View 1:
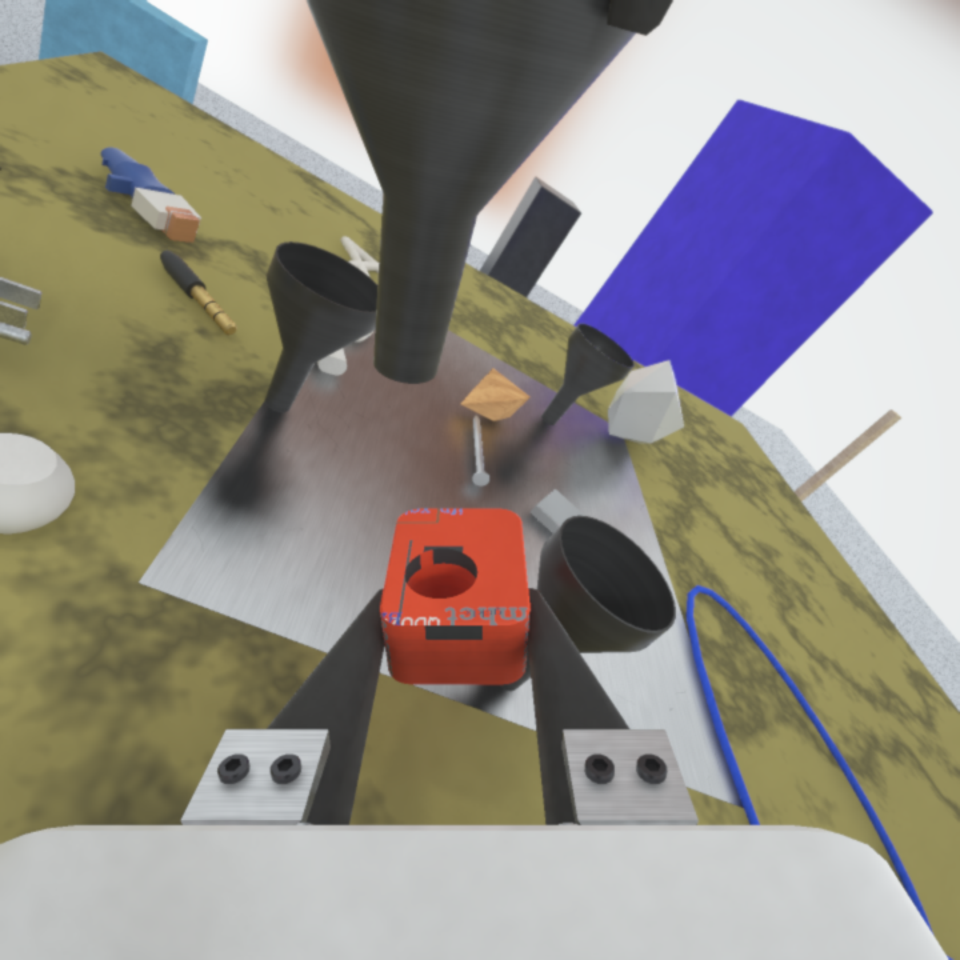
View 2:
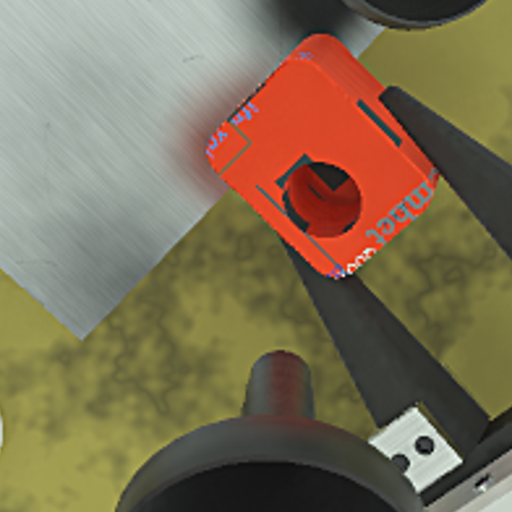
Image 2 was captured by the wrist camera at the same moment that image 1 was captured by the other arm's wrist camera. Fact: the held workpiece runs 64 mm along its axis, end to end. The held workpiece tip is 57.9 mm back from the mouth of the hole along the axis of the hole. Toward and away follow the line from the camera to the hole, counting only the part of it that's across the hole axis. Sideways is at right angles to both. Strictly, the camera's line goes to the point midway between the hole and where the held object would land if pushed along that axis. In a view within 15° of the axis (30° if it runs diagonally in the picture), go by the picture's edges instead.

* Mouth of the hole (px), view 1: (441, 572)
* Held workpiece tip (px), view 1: (405, 366)
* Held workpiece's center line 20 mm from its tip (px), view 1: (423, 251)
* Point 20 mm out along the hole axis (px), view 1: (438, 506)
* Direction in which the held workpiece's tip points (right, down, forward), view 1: [-0.22, 0.75, 0.63]
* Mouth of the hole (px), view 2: (322, 200)
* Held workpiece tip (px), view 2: (280, 378)
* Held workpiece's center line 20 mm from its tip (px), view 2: (277, 434)
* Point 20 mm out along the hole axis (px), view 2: (300, 237)
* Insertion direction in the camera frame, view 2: [0.22, -0.46, 0.86]
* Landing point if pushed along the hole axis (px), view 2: (346, 245)
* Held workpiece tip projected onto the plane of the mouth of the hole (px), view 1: (423, 605)
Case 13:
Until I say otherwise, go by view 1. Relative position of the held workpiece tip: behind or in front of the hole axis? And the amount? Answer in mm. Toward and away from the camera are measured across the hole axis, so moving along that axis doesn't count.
10.5 mm in front
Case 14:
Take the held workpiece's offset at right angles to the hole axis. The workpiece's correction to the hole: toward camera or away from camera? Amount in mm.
Away from camera, 10.5 mm.
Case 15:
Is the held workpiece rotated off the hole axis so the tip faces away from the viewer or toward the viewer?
Away
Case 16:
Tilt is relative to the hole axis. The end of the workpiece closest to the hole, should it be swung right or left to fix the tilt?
It should be swung right.
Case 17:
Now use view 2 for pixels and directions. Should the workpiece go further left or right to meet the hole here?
left
